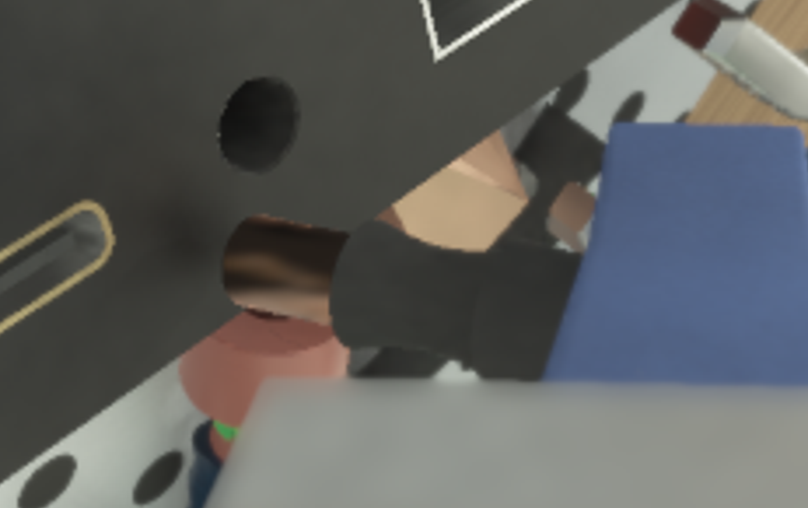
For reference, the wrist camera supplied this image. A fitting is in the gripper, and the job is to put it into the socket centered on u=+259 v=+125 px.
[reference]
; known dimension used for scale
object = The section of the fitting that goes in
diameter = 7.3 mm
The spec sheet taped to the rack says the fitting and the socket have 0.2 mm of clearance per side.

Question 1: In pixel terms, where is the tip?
[247, 259]
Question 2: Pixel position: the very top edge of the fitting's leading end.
[259, 215]
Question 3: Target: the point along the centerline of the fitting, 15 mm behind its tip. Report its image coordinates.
[412, 294]
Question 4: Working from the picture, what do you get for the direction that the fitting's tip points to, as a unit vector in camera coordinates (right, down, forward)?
[-0.92, -0.16, 0.36]
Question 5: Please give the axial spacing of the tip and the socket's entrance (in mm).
4.0
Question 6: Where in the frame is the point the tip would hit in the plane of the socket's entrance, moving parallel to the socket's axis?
[216, 246]
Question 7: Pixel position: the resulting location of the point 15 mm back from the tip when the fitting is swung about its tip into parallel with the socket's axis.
[376, 313]
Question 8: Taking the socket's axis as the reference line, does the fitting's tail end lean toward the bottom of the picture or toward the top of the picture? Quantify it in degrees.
9° up
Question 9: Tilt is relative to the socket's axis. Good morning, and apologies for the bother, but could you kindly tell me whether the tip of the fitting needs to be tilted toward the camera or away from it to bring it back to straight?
Away
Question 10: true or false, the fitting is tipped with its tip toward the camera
true
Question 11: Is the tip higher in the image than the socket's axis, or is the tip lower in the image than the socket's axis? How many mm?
10.3 mm lower
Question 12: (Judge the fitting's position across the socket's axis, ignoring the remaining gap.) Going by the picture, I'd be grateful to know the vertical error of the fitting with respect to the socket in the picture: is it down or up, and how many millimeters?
Down, 10.3 mm
